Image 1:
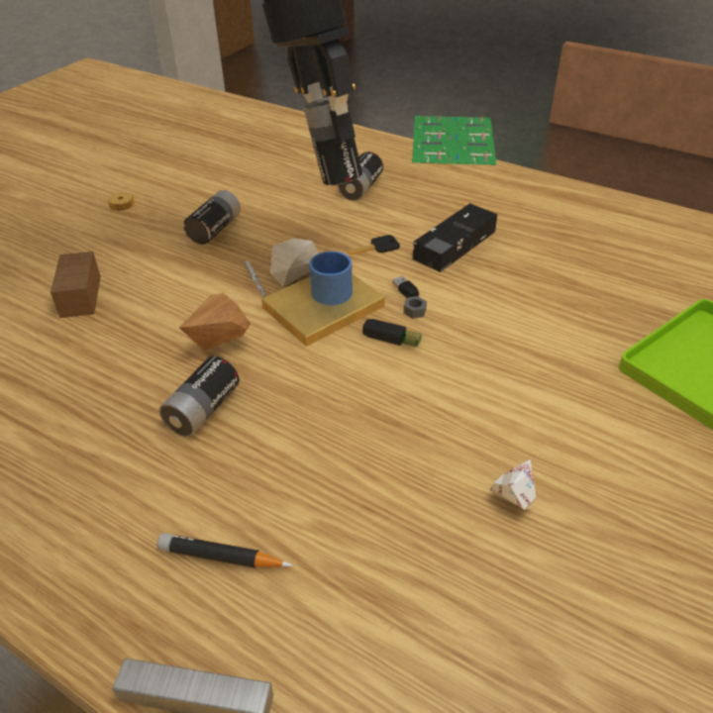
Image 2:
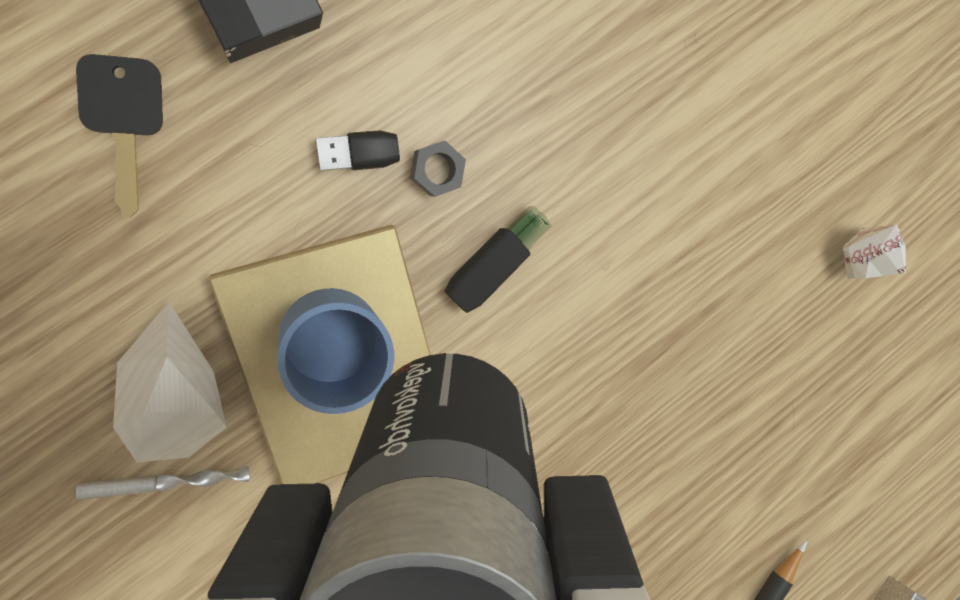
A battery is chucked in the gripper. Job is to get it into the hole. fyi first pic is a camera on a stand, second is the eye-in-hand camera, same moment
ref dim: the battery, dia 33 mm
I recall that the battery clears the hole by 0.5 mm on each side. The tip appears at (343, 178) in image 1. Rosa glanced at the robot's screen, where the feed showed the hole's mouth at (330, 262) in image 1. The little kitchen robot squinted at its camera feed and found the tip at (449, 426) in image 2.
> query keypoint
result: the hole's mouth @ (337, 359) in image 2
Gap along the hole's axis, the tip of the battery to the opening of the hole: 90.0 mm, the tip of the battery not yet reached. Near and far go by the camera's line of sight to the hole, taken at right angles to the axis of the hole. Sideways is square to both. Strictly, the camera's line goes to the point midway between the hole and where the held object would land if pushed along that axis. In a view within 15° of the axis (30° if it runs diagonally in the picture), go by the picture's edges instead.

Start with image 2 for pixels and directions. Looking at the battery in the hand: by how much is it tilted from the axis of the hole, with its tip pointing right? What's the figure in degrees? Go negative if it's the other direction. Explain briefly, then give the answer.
Tip at (449, 426)
30 mm back along its center line: (440, 513)
If it were straight, that would be at (494, 491)
The difference has a component of 58.4 px left
At about 6.21 px/mm, that's 58.4 / 6.21 = 9.4 mm
Its back end leans asin(9.4 / 30) = 18° that way, so its tip points right
=> 18
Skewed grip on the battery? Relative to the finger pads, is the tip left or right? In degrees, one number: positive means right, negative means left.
0
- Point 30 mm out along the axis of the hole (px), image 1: (329, 234)
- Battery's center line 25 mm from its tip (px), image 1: (335, 147)
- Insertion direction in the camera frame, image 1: [0.02, 0.74, 0.67]
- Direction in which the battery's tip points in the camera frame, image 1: [0.24, 0.85, 0.47]
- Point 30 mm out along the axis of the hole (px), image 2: (346, 385)
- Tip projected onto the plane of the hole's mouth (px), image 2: (383, 333)
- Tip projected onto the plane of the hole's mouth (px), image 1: (345, 270)
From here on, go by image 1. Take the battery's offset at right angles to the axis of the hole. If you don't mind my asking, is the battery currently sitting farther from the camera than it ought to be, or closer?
closer
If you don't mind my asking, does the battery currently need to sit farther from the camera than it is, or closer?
farther
